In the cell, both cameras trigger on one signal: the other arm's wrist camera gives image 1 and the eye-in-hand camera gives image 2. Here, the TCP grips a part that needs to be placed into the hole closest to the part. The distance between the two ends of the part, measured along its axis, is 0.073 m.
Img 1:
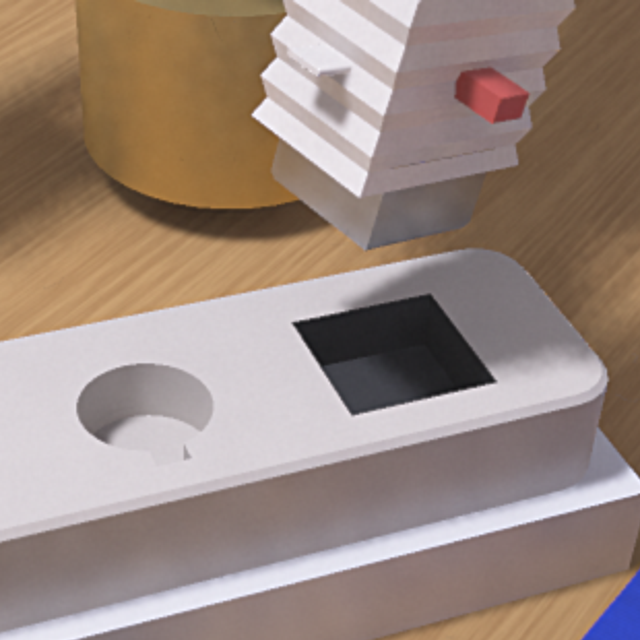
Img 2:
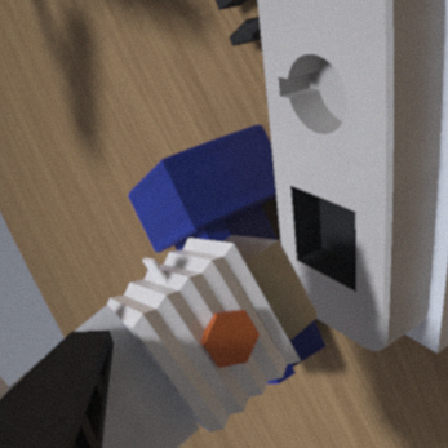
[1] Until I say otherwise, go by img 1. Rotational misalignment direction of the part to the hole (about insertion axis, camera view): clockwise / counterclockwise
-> counterclockwise
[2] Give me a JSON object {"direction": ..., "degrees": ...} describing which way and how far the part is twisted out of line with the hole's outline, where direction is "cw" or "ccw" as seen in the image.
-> {"direction": "ccw", "degrees": 18}
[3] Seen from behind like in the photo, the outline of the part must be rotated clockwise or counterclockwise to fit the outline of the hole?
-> clockwise
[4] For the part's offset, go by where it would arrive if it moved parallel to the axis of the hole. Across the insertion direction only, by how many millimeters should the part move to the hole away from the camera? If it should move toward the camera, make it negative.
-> -4.4 mm
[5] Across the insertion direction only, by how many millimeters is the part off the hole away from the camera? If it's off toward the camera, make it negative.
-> +4.4 mm
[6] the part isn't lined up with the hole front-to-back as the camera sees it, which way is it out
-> back, away from the camera
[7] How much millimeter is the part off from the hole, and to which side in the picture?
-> 4.8 mm to the left
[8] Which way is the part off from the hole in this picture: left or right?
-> left
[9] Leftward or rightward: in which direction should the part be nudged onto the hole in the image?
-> Rightward
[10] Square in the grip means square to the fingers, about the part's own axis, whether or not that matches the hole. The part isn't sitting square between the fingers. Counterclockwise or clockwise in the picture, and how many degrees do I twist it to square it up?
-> Clockwise, 24°
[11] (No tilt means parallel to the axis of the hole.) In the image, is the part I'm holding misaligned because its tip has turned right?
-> No
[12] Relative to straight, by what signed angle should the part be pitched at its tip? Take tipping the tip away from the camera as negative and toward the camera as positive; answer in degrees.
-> -6°
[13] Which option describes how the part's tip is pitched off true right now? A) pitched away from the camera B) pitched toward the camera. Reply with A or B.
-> B
